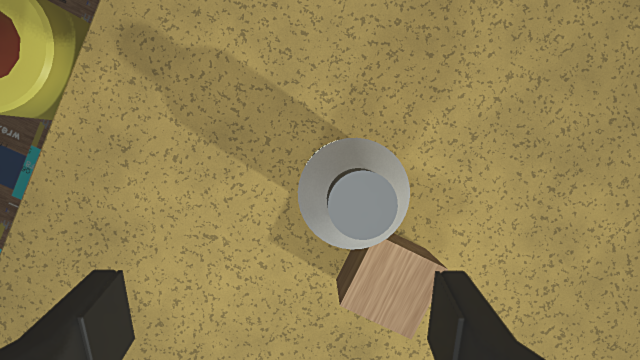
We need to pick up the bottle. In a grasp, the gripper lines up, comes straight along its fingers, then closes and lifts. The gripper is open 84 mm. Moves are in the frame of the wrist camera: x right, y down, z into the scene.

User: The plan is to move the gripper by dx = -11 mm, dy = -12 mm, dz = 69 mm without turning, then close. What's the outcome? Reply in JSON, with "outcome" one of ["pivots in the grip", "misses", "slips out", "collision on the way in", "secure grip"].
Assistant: {"outcome": "collision on the way in"}

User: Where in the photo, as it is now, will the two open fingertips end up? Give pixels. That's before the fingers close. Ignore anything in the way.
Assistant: (178, 229) and (363, 230)

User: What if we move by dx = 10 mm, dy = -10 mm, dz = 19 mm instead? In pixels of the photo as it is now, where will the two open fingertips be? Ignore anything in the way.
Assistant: (188, 255) and (444, 256)

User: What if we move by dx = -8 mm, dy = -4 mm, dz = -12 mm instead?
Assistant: (74, 303) and (410, 304)
